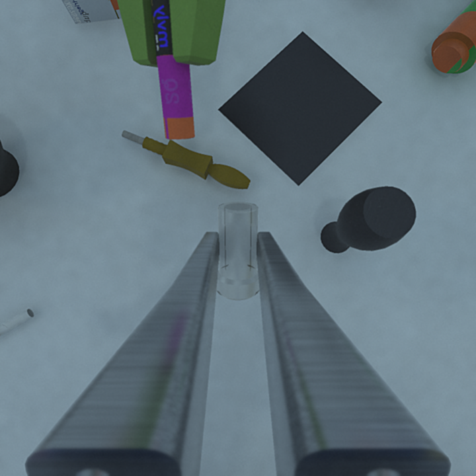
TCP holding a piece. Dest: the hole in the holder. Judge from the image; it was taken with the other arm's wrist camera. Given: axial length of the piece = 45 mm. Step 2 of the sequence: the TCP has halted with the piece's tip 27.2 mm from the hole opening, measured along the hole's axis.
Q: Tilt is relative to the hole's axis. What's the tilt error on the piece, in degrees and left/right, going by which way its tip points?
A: 1.8° right

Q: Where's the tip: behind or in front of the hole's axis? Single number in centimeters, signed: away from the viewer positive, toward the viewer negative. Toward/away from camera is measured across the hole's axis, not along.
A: -0.52

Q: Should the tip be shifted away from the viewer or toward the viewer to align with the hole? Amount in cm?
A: Away, 0.52 cm
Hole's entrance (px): (238,206)
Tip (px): (180,138)
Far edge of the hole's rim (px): (236,203)
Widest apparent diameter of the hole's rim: 27 px
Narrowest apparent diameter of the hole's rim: 7 px
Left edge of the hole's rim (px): (224,206)
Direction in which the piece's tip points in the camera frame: [0.03, 0.92, 0.40]
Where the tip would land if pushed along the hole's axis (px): (184,211)
